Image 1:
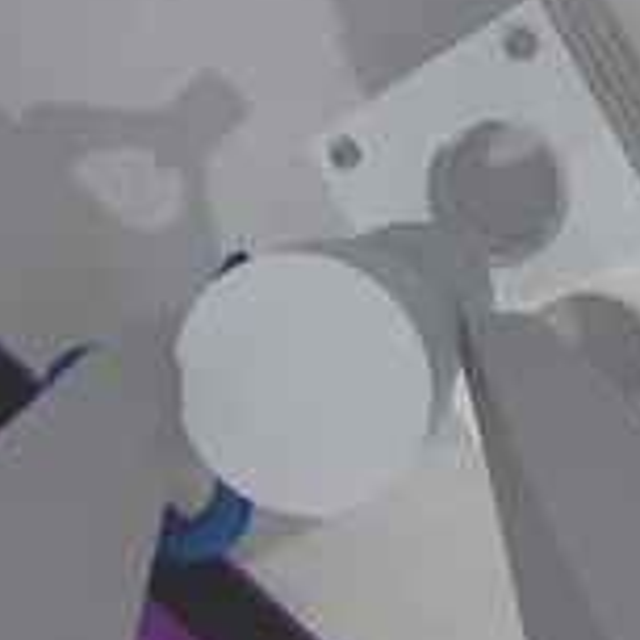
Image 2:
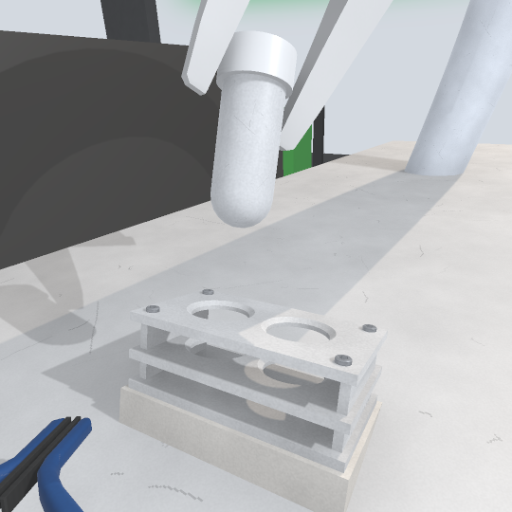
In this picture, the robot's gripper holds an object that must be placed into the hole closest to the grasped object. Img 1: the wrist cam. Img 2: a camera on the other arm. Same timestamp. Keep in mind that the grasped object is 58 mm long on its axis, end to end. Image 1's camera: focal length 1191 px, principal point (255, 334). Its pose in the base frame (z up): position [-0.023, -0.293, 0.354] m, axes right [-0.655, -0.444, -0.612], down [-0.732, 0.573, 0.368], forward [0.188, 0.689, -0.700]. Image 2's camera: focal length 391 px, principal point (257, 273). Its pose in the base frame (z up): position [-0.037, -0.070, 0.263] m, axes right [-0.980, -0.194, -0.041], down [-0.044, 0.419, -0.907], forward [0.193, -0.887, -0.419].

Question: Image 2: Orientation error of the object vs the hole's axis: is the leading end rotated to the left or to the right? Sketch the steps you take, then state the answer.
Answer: Leading end at (238, 227)
50 mm back along its center line: (255, 77)
If it were straight, that would be at (249, 69)
The difference has a component of 6.7 px to the right
At about 3.08 px/mm, that's 6.7 / 3.08 = 2.2 mm
Its tail end leans asin(2.2 / 50) = 3° that way, so its leading end points to the left
So: left
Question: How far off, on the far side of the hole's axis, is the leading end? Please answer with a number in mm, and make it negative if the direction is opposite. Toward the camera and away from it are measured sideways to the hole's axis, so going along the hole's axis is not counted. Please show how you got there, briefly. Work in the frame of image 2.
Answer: Image 2: leading end at (238, 227), hole at (221, 309)
Image 1: leading end at (428, 289), hole at (488, 191)
Let g be the gap along the axis, d the offset away from image 2's camera, and s the offset to the right in image 2
s ≈ 4.1 mm
In image 2 it looks 28.3 mm out along the axis: 0.96 g + 0.29 d = 28.3
In image 1 it looks 13.9 mm out along the axis: 0.3 g - 0.84 d - 0.46 s = 13.9
Solving: g = 31.7 mm, d = -7.5 mm
So: -7.5
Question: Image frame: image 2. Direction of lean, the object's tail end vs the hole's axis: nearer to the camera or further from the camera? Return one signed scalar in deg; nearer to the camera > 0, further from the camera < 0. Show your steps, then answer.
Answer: If it were straight, the object would be seen about 85° from end-on
It's seen about 92° from end-on
Its tail end leans 92 - 85 = 7° further from the camera, so its leading end points nearer to the camera
So: -7
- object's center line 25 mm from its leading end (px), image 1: (384, 322)
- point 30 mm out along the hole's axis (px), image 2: (226, 230)
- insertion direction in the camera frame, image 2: [-0.08, 0.98, 0.20]
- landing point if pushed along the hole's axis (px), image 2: (231, 316)
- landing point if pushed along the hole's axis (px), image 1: (488, 243)
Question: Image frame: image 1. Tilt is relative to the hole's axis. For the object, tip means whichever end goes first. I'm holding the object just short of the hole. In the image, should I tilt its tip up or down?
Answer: Up
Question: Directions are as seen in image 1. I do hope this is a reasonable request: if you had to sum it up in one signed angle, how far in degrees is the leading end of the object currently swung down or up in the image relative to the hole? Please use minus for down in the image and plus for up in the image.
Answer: -5°
